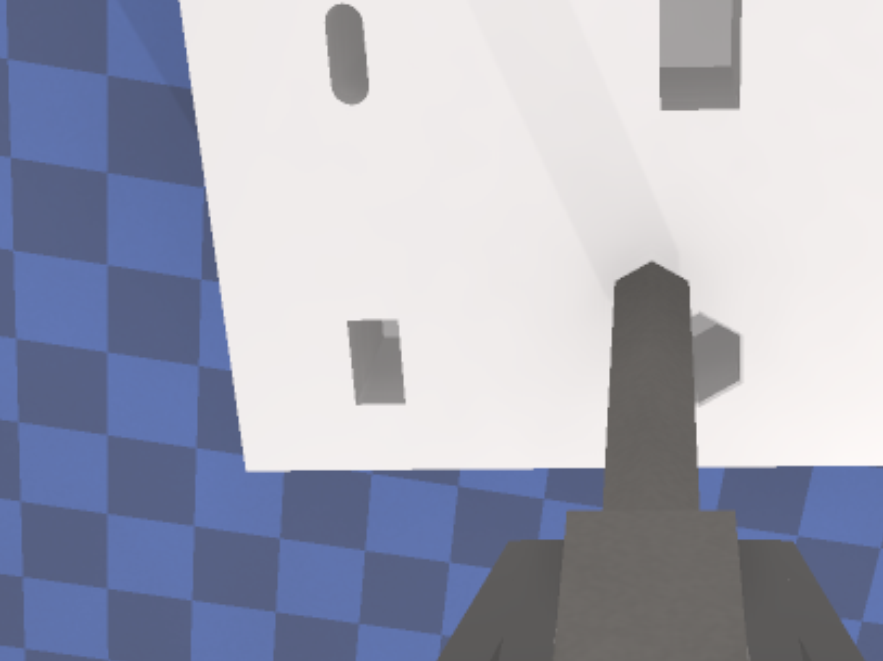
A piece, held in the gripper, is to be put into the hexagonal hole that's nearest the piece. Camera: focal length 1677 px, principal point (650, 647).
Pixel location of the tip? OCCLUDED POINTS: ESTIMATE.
(651, 301)
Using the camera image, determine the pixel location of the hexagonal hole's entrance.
(698, 359)
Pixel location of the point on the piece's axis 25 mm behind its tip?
(651, 404)
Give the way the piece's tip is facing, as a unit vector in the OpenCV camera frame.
[0.00, -0.55, 0.84]
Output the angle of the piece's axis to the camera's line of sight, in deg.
21.6°
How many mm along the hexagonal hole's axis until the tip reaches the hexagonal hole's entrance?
1.5 mm
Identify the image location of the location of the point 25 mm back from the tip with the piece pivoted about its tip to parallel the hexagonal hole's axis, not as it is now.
(651, 388)
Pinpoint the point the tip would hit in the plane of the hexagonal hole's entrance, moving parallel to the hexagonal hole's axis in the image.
(651, 297)
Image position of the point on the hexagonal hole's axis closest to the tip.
(699, 364)
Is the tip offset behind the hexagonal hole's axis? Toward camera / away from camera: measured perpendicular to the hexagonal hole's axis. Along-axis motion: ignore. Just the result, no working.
No
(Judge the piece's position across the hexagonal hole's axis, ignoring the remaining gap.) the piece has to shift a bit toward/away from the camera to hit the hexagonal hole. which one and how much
away, 7.1 mm
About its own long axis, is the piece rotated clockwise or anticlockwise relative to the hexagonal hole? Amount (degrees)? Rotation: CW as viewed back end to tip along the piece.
Clockwise, 0.6°
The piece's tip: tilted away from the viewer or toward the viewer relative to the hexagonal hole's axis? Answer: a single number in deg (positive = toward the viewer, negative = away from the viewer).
+3.4
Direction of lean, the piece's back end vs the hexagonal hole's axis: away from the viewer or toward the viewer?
Away
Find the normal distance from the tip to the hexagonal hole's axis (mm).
8.5 mm
